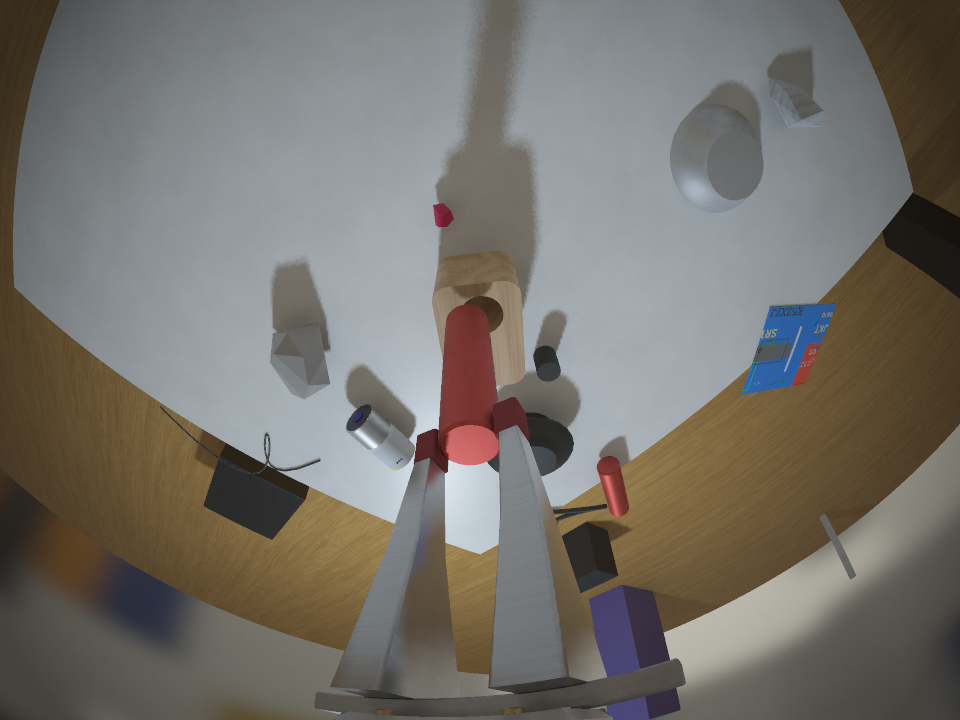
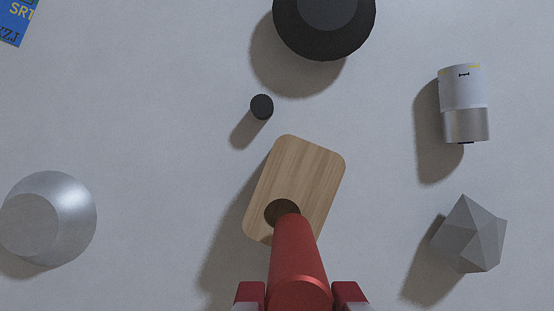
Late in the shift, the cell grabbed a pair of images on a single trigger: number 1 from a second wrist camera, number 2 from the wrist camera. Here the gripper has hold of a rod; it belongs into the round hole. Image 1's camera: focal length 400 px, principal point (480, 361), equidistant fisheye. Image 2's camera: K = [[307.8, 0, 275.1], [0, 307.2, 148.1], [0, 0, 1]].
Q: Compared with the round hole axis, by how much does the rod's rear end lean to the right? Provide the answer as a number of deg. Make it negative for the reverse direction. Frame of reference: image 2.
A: -2

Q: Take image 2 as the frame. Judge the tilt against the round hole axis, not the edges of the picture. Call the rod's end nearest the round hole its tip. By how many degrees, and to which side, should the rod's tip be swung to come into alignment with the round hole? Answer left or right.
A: 2 degrees, left

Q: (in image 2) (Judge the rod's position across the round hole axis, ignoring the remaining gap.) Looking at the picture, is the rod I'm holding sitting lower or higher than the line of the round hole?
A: lower

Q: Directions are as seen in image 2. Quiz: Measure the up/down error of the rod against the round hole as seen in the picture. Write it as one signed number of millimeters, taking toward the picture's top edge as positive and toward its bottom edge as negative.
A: -6 mm

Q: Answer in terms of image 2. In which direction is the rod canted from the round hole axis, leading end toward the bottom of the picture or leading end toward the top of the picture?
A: up

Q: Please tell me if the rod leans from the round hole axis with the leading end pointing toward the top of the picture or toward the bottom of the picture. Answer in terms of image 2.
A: up

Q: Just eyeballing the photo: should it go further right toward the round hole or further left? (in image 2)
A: It should go further left.
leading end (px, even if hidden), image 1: (467, 322)
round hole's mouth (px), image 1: (481, 315)
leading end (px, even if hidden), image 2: (292, 231)
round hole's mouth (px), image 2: (282, 217)
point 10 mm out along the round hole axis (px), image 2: (282, 220)
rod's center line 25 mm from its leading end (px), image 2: (293, 243)
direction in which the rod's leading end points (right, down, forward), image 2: [0.03, -0.01, 1.00]
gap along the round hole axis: 13 mm
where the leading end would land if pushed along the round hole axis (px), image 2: (291, 226)
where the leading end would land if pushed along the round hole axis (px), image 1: (467, 312)

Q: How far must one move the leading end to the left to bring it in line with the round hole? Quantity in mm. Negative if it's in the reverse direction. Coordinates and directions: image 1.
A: -9

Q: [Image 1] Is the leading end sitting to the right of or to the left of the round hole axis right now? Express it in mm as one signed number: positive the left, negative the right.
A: 9
